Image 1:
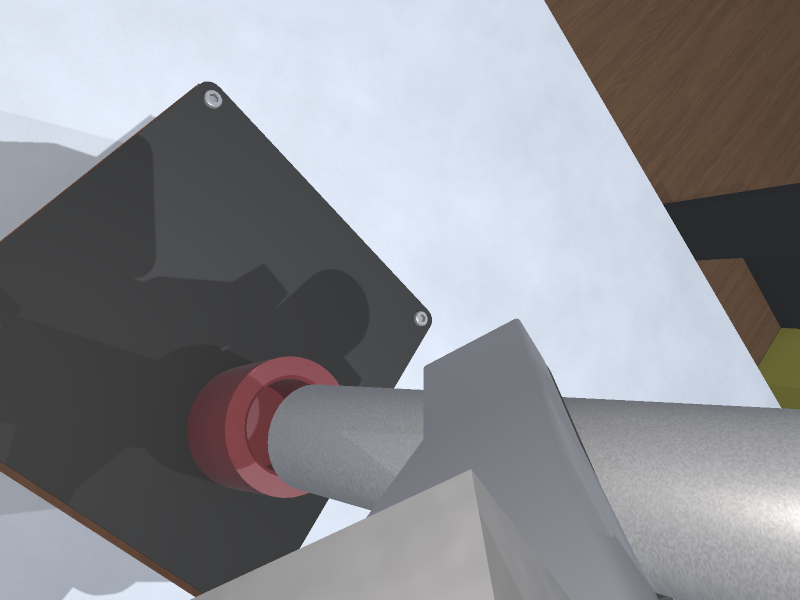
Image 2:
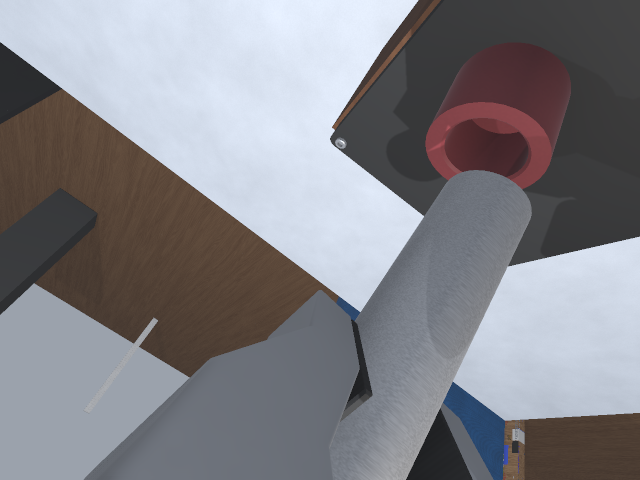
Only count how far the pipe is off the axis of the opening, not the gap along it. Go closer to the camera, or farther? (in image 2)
Farther.
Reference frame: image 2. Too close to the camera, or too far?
Too close.
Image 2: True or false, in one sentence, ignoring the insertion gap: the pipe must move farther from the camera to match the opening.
True, it must move farther from the camera.
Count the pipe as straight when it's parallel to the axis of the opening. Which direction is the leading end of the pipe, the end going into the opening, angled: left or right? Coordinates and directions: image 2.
right
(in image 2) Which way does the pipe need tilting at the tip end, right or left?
Left
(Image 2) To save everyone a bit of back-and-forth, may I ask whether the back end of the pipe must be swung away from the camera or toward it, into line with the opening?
Away
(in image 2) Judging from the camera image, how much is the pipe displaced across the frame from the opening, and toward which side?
5.2 mm toward the right
